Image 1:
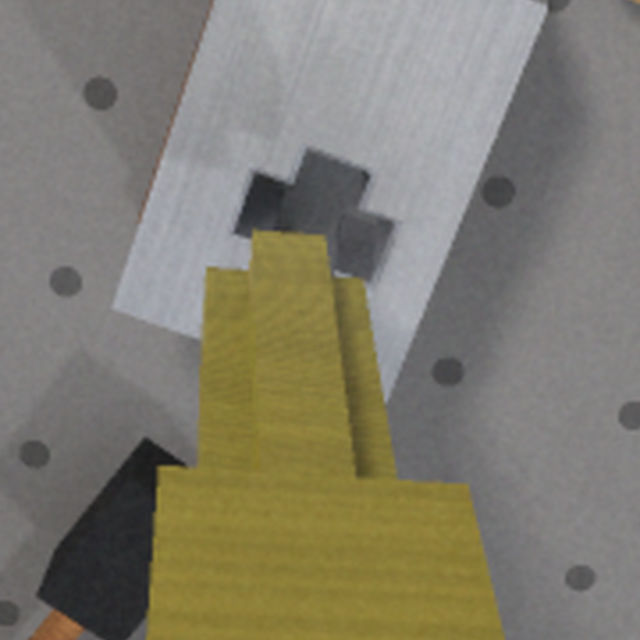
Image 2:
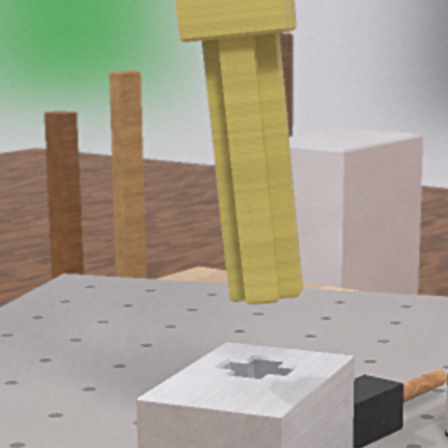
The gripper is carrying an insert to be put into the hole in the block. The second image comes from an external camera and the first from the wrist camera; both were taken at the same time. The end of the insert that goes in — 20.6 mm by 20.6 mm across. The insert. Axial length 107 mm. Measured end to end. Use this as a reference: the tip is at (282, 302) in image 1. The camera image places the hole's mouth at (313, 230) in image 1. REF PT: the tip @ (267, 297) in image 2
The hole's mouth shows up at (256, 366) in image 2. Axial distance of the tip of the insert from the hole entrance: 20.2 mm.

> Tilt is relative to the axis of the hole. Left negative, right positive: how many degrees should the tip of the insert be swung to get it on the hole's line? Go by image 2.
-6°

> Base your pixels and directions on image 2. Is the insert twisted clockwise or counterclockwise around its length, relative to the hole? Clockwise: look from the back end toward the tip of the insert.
Counterclockwise

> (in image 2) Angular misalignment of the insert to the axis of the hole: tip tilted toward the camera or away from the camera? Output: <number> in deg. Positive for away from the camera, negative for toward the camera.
-2

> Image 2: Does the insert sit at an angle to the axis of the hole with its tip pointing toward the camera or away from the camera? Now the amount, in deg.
Toward, 2°

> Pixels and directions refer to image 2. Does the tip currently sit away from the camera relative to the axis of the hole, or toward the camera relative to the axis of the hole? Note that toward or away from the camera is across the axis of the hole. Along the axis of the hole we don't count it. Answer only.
Away

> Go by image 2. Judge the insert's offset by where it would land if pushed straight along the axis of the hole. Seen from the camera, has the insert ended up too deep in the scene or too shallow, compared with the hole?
Too deep

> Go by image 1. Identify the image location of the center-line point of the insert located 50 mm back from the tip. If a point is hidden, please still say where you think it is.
(293, 483)

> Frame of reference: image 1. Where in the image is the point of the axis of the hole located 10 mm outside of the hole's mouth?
(308, 253)

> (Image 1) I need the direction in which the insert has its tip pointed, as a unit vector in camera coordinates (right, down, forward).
[-0.09, -0.45, 0.89]

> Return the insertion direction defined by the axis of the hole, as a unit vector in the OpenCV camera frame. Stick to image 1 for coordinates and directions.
[0.01, -0.42, 0.91]

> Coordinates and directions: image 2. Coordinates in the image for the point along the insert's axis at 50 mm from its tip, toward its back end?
(249, 124)

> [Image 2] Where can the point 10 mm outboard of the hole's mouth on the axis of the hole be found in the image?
(256, 333)

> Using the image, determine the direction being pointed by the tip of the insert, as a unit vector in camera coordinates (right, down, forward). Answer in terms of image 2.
[0.10, 0.96, 0.26]

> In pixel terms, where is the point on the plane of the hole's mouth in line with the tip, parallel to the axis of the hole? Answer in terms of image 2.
(267, 363)

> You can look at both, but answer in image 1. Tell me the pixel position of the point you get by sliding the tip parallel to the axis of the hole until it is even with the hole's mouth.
(293, 252)

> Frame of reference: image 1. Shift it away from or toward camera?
Toward
